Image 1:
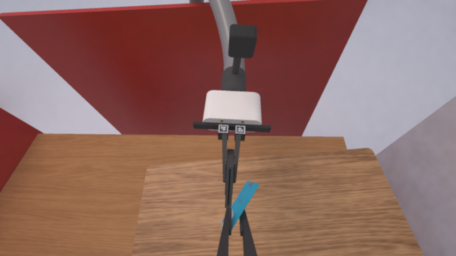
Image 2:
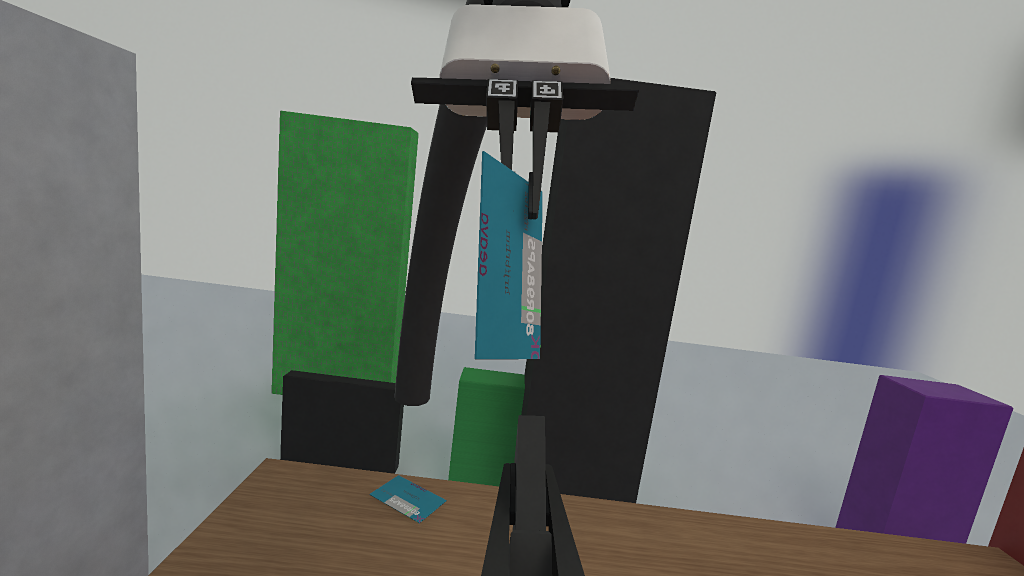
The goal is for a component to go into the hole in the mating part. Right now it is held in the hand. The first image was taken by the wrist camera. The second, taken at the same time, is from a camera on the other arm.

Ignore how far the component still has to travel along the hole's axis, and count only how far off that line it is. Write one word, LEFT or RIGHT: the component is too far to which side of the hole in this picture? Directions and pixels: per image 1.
RIGHT
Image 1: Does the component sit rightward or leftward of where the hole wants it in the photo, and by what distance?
Rightward, 8.0 mm
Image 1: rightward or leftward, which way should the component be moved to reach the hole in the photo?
leftward
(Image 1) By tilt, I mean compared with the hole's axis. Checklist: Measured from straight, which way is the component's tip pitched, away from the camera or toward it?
The tip is pitched 26° away from the camera.
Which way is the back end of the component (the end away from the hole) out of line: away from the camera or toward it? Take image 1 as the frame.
Toward it
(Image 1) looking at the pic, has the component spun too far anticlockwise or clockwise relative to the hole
clockwise
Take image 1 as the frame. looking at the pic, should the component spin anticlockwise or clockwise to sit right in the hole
anticlockwise
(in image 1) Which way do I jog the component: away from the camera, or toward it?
away
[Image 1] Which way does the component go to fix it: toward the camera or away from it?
Away from the camera, 2.7 mm.
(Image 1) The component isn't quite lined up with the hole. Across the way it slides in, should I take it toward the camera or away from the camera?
away
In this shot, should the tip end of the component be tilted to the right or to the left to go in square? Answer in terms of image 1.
It should be tilted to the right.
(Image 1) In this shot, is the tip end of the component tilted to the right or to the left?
It's tilted to the left.
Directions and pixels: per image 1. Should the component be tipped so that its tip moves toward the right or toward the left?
Its tip should move toward the right.
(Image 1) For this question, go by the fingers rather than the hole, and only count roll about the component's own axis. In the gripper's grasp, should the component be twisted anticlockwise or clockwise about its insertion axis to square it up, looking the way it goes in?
Anticlockwise
